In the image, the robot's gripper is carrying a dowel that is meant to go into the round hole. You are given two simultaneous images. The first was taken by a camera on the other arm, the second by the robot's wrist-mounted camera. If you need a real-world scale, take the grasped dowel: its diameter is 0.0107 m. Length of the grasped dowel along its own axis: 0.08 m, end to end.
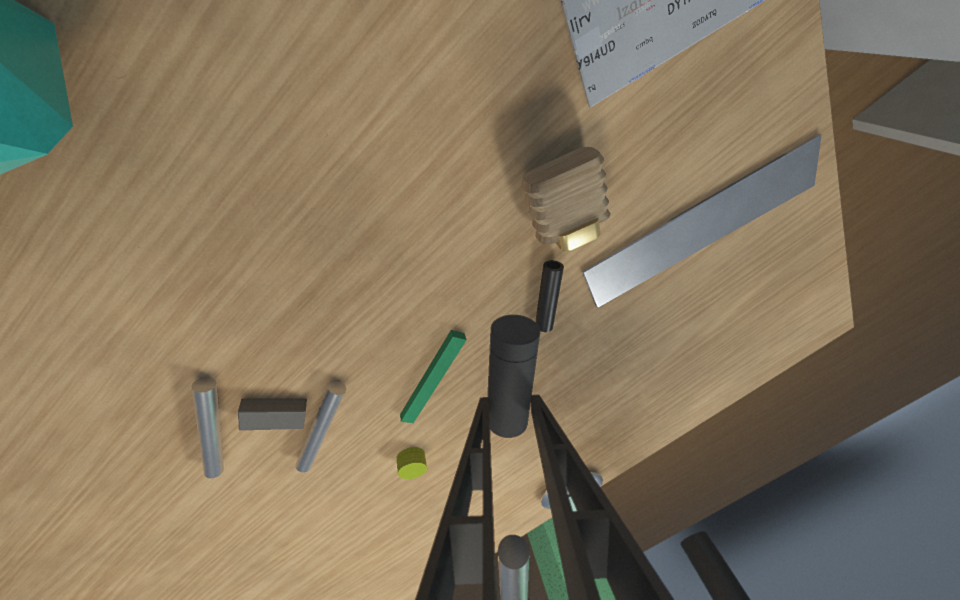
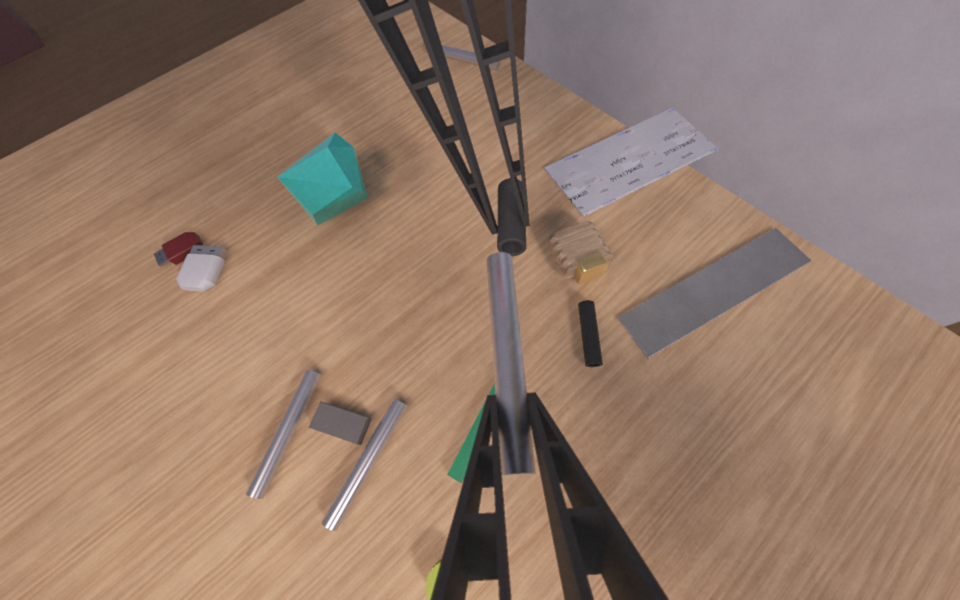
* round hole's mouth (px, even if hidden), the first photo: (506, 421)
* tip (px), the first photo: (513, 551)
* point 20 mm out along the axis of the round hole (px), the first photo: (503, 455)
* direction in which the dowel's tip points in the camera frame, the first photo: [-0.05, -0.83, -0.56]
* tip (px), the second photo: (499, 259)
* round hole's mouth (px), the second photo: (511, 248)
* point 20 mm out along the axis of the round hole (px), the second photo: (512, 281)
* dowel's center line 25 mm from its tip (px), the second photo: (504, 314)
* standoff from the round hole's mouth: 28 mm
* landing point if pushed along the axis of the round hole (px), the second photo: (499, 207)
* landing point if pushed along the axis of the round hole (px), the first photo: (520, 505)

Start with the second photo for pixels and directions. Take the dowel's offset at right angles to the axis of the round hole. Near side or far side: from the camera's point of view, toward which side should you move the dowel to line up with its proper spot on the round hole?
Far side

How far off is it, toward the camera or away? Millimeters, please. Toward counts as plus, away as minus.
+30 mm

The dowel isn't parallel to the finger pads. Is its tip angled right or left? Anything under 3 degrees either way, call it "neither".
neither

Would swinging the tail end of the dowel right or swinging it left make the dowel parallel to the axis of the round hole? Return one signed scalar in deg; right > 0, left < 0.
-5

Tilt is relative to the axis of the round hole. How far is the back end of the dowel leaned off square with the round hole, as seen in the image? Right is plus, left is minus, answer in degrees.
5°

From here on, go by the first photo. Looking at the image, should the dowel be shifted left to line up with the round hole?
Yes
